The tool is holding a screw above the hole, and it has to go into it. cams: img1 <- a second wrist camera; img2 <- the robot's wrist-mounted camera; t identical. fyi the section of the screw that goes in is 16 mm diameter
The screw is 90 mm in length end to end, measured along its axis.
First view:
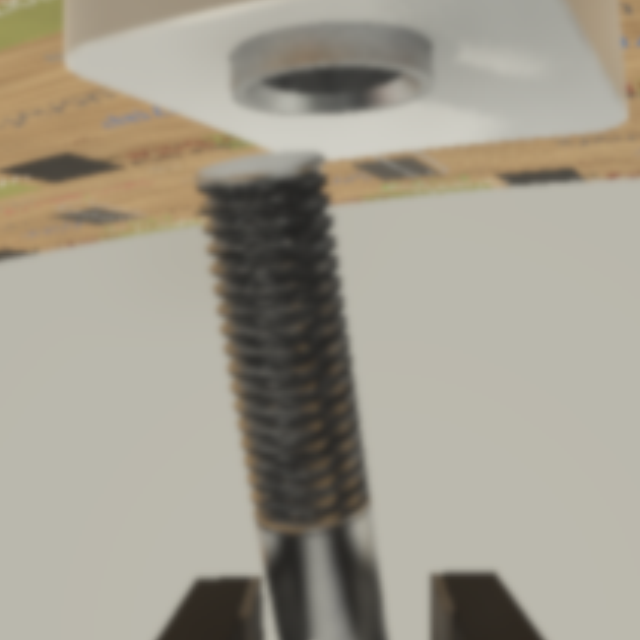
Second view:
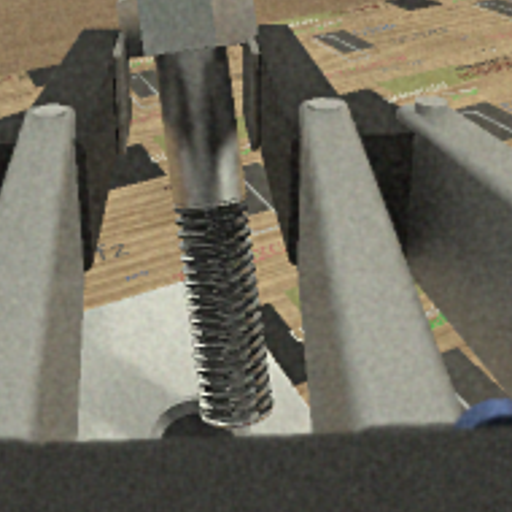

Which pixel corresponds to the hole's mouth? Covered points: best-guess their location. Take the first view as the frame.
[332, 91]

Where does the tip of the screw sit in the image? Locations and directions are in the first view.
[259, 162]

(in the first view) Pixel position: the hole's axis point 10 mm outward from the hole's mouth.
[337, 170]

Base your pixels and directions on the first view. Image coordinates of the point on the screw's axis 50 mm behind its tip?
[317, 536]

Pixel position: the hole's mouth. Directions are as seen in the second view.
[197, 436]

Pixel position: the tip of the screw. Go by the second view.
[237, 411]

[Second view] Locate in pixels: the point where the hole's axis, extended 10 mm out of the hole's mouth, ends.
[194, 401]

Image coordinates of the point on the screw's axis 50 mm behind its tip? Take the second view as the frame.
[206, 176]

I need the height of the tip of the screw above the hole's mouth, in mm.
8.9 mm

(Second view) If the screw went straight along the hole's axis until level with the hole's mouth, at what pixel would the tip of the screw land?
[238, 442]

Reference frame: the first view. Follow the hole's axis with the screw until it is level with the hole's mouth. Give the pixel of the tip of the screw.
[255, 91]

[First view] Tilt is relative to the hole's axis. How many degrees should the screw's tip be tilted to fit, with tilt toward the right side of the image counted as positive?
5°

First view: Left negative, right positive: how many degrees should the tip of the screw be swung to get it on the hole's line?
5°

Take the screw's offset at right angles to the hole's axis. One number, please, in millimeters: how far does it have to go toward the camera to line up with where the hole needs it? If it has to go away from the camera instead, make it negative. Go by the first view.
-2.0 mm

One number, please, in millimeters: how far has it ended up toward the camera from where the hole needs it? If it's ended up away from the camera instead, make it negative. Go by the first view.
+2.0 mm

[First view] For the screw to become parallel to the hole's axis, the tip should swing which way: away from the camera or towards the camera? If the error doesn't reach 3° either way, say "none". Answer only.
Away

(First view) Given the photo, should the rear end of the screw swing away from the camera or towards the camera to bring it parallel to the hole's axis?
Towards

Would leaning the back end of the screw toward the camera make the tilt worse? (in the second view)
No

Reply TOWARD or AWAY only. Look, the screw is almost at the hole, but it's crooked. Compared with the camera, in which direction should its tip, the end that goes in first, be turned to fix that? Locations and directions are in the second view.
AWAY
